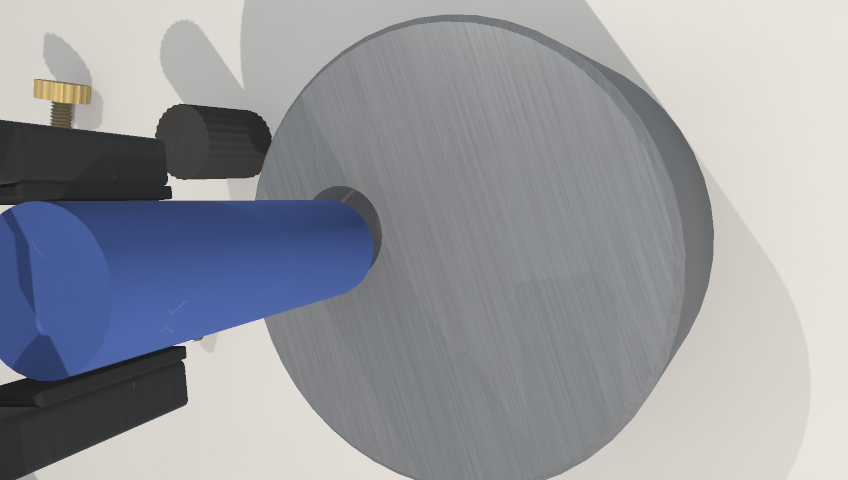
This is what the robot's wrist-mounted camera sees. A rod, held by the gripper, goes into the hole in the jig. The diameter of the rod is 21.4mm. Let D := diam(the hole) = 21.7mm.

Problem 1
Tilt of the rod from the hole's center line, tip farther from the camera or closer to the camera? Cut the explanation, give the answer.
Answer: farther
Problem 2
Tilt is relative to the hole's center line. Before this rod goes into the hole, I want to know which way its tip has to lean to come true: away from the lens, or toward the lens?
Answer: Toward the lens
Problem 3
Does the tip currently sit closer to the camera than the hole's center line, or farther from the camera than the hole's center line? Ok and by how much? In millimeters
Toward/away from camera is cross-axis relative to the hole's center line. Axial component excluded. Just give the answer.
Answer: farther, 1.1 mm
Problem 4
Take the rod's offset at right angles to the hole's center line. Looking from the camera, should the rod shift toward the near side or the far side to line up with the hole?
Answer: Near side
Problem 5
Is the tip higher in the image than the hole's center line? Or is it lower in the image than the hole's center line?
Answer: lower
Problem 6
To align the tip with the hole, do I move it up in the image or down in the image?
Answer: up
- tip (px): (328, 248)
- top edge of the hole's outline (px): (333, 186)
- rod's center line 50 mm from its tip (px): (185, 269)
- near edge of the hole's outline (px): (381, 226)
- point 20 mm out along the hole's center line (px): (284, 242)
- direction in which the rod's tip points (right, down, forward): [0.31, -0.06, 0.95]
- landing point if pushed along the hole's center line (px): (339, 246)
